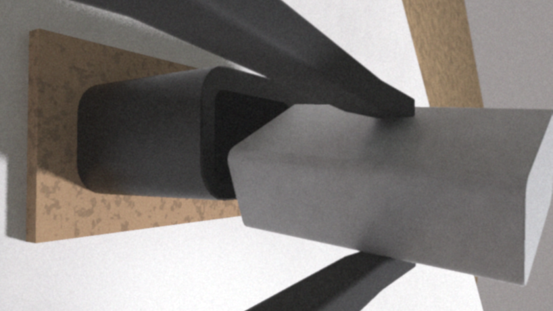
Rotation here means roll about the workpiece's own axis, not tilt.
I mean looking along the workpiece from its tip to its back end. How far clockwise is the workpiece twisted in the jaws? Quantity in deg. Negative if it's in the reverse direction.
27
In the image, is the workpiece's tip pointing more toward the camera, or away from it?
Away
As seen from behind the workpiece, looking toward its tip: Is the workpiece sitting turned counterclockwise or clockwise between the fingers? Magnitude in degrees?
Counterclockwise, 27 degrees
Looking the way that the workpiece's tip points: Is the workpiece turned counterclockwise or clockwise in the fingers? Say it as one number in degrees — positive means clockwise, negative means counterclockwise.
-27
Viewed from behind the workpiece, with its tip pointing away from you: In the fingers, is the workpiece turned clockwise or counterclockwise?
Counterclockwise
